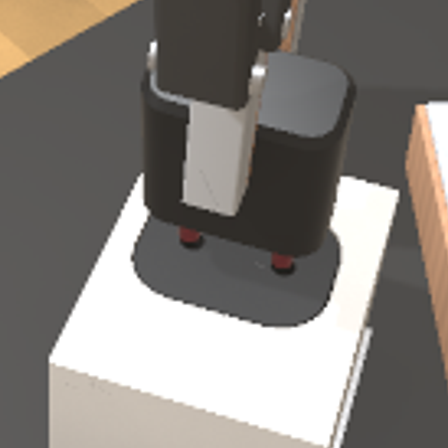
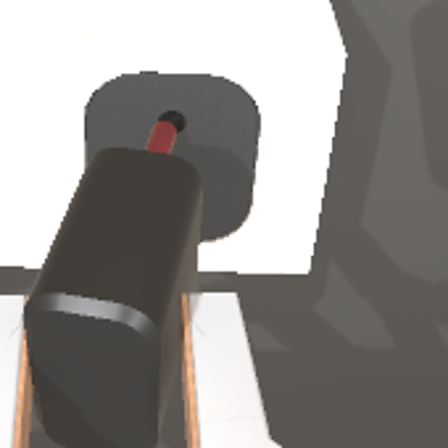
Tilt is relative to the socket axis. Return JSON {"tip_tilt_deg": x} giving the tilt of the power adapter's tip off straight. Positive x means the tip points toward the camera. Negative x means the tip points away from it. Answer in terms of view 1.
{"tip_tilt_deg": -11}

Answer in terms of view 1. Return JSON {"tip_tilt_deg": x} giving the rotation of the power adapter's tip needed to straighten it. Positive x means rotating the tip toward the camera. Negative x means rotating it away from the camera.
{"tip_tilt_deg": 11}

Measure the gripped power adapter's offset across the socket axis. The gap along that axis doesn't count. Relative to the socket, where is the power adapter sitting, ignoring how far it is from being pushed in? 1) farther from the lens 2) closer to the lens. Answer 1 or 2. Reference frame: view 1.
2
